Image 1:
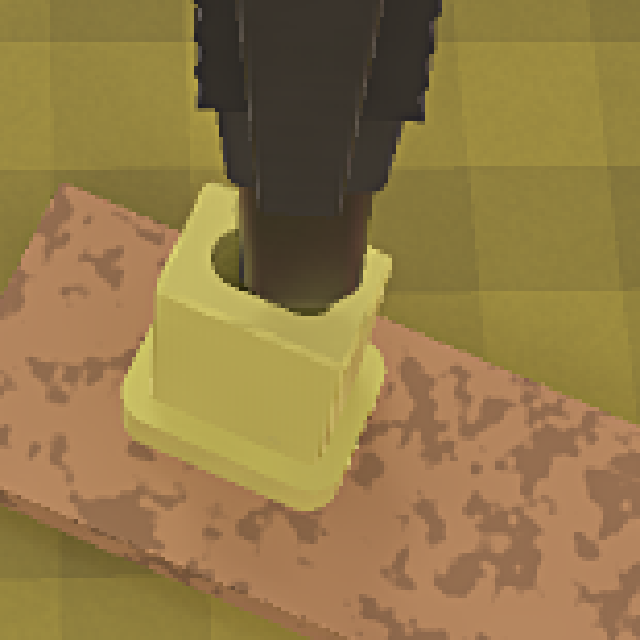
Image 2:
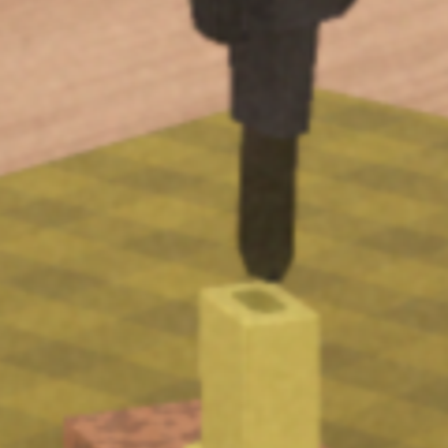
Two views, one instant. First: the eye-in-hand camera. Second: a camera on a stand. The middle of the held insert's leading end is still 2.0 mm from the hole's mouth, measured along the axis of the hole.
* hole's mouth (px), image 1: [276, 272]
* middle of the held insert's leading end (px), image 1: [300, 292]
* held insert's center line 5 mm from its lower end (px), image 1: [302, 258]
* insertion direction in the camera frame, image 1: [-0.10, 0.33, 0.94]
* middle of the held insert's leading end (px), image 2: [264, 277]
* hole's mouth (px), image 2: [259, 301]
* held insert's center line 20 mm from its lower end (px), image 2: [270, 110]
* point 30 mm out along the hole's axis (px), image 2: [258, 43]
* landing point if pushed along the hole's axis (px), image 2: [264, 293]
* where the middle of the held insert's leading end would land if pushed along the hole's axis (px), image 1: [297, 305]
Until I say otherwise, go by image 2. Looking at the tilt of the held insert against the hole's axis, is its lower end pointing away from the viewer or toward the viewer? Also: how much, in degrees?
4° away
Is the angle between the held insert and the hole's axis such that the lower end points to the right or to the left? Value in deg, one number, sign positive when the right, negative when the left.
-2
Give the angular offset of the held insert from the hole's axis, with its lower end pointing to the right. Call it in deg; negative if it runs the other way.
-2
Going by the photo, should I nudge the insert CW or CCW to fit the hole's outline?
Nudge it 20° CW.
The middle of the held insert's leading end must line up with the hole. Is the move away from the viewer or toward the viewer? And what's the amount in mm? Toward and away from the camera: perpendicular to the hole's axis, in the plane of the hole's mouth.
2.7 mm toward
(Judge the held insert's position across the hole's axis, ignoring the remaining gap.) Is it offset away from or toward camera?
Away
